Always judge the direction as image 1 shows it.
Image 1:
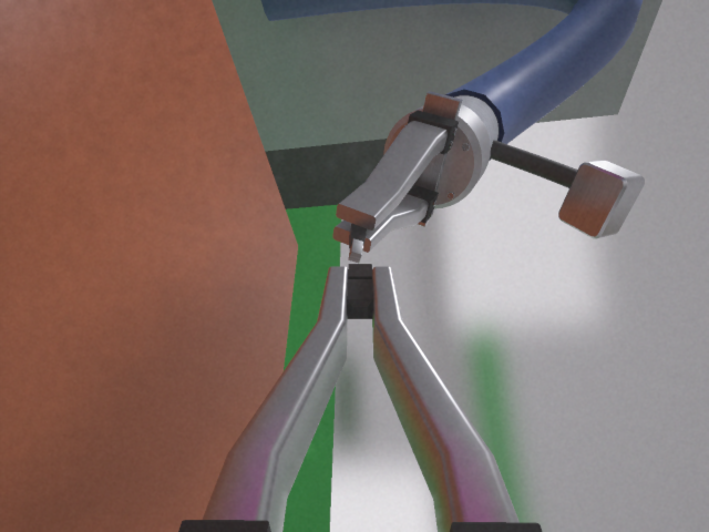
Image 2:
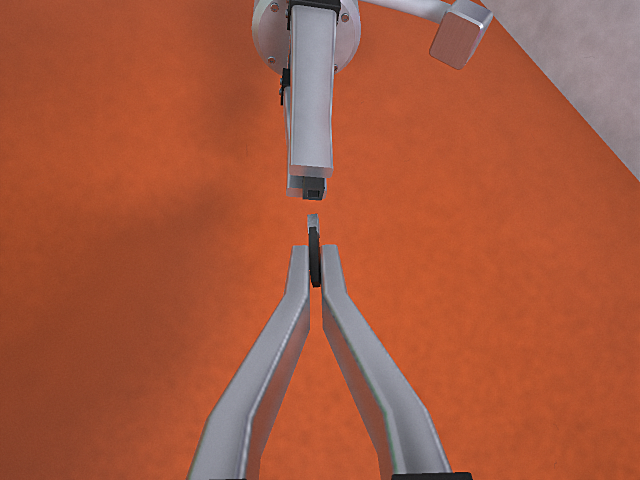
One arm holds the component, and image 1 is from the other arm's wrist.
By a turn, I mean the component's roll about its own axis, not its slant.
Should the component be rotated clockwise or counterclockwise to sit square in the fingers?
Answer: Counterclockwise
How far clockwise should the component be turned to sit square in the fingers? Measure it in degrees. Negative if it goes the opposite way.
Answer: -9
